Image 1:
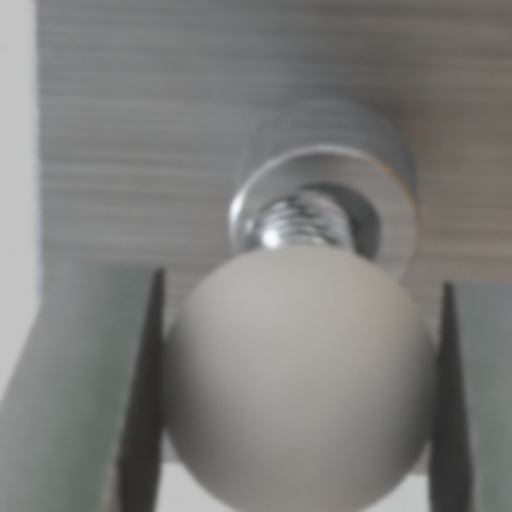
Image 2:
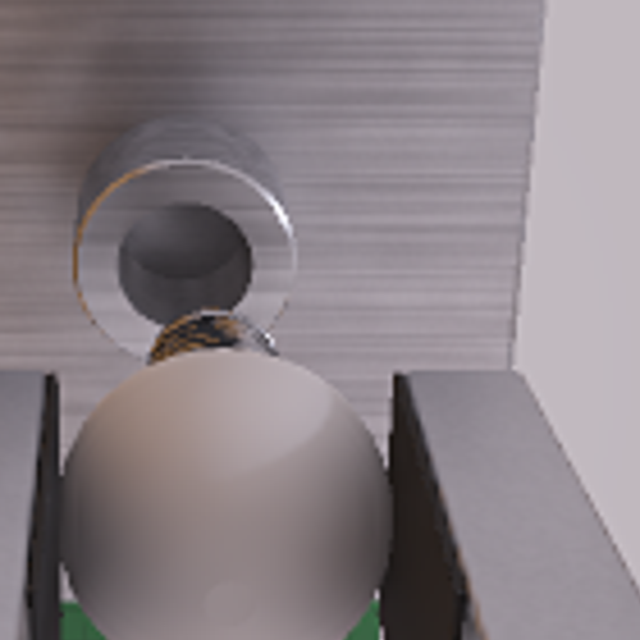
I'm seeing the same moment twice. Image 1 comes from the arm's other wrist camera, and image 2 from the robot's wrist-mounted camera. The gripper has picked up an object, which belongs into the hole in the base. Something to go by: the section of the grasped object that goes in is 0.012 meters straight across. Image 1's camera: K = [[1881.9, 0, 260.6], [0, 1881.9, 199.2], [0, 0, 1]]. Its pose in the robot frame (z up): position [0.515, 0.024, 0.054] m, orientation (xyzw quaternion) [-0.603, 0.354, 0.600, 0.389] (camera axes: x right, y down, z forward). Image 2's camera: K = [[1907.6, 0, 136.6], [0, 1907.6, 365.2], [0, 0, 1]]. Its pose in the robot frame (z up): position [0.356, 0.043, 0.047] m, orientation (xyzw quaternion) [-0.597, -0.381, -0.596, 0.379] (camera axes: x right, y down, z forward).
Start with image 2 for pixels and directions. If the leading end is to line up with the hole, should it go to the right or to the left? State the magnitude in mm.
1.9 mm left

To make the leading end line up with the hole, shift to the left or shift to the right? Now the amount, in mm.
1.9 mm left

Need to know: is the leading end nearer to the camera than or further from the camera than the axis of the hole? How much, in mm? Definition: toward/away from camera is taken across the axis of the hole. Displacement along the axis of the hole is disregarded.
5.2 mm further

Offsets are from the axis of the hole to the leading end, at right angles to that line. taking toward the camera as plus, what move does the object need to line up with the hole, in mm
+5.2 mm
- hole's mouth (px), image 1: [325, 233]
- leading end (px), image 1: [303, 239]
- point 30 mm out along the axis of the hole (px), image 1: [322, 382]
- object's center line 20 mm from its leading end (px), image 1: [300, 343]
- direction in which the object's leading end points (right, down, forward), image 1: [0.04, -0.46, 0.89]
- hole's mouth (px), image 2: [184, 267]
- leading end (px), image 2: [213, 368]
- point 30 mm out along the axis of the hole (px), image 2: [192, 413]
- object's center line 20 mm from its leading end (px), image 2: [220, 474]
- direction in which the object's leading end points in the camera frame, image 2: [0.01, -0.41, 0.91]
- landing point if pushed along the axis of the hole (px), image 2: [209, 317]
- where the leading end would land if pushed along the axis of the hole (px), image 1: [305, 191]
